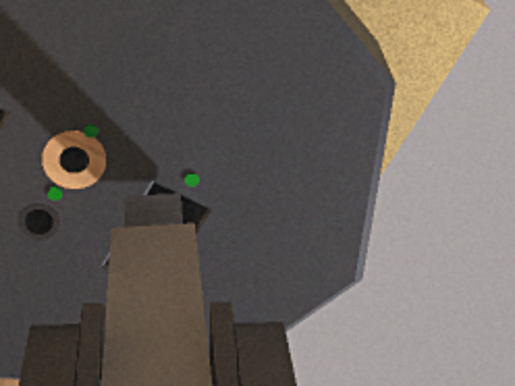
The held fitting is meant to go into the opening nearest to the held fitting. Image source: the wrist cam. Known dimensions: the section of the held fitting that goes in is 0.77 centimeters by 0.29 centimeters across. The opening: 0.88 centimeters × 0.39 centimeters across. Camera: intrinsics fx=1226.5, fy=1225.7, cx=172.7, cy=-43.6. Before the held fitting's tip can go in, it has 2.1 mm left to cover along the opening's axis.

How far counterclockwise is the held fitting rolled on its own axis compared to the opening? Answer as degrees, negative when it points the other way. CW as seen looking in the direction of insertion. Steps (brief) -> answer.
Across its leading end, its midline runs from [125, 205] to [181, 202]
Matched to the opening, that would run from [129, 191] to [177, 216]
So it's rolled about 31° counterclockwise
=> 31
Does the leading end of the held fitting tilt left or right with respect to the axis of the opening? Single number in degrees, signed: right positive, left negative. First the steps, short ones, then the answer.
Leading end at [153, 204]
30 mm back along its center line: [155, 296]
If it were straight, that would be at [150, 332]
The difference has a component of 4.8 px right
At about 8.59 px/mm, that's 4.8 / 8.59 = 0.6 mm
Its tail end leans asin(0.6 / 30) = 1° that way, so its leading end points left
=> -1
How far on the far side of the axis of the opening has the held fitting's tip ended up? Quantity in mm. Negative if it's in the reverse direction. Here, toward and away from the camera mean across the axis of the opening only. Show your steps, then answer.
Leading end at [153, 204], opening at [174, 207]
Gap along the axis ≈ 2.1 mm
Pushed straight in, it lands at [153, 196]
Its miss has a component of 10.9 px towards the camera
Scale that way ≈ 6.25 px/mm
Offset = 10.9 / 6.25 = 1.7 mm
=> -1.7
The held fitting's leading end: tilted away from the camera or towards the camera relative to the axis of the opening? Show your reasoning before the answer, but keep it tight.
If it were straight, the held fitting would be seen about 29° from end-on
It's seen about 20° from end-on
Its tail end leans 29 - 20 = 9° towards the camera, so its leading end points away from the camera
=> Away
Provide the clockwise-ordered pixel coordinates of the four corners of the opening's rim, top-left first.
[153, 183], [208, 209], [195, 231], [140, 205]
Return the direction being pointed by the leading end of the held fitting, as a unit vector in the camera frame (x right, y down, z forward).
[-0.02, -0.16, 0.99]
